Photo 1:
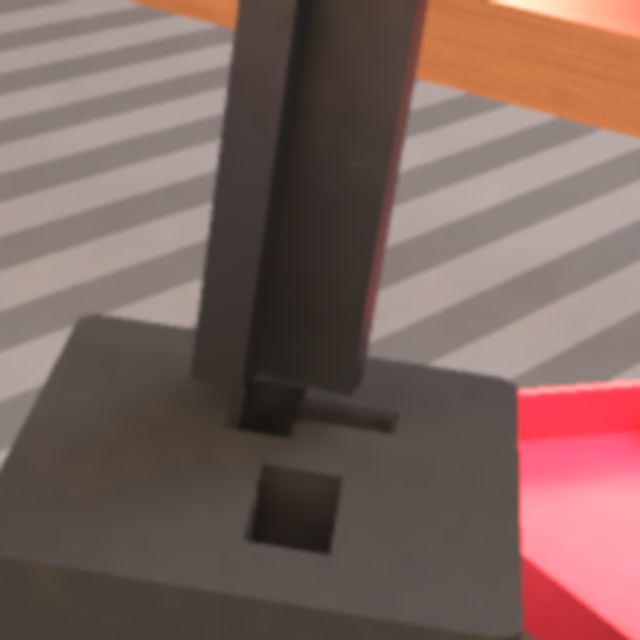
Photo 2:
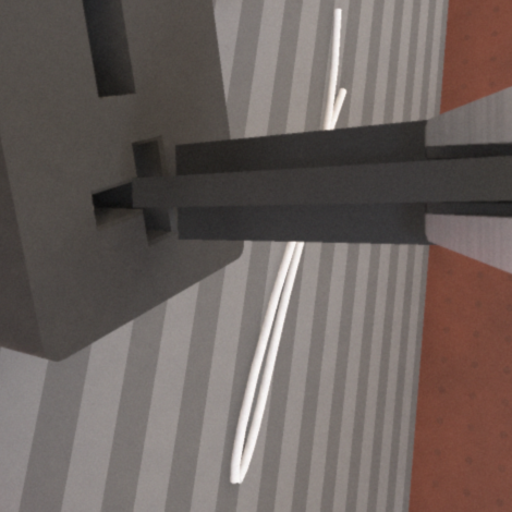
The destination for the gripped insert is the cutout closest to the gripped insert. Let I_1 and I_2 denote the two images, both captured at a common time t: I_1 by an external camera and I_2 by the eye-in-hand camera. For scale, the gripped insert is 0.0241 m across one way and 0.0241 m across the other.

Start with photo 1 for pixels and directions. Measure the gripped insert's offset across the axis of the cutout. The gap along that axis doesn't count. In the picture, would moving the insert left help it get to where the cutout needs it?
No

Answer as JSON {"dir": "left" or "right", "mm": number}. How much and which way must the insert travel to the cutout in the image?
{"dir": "right", "mm": 6}

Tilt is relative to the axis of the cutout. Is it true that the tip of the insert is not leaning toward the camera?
Yes

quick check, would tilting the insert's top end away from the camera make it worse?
no

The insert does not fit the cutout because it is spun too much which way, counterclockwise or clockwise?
clockwise
